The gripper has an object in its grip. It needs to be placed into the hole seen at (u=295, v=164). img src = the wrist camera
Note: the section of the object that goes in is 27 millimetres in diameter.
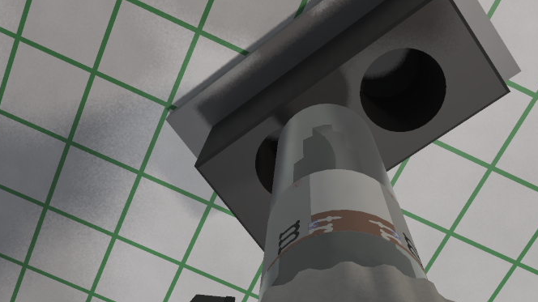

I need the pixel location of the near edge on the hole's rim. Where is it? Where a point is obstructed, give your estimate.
(293, 125)

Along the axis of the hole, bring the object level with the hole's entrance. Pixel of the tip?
(321, 115)

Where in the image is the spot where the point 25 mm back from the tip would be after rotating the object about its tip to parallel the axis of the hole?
(329, 180)

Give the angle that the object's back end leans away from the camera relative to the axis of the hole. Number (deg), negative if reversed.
-1

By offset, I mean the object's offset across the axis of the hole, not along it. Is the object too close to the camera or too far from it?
Too close

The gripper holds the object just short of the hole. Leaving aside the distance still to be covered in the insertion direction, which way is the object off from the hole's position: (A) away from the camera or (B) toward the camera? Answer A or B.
B

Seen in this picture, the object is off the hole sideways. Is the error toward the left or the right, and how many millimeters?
Toward the right, 9.5 mm

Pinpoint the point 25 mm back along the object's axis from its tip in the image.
(329, 179)

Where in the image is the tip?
(325, 150)

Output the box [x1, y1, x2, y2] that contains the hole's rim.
[255, 125, 335, 201]

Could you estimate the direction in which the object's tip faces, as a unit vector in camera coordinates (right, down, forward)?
[0.08, -0.35, 0.93]

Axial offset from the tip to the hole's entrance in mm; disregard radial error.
39.1 mm
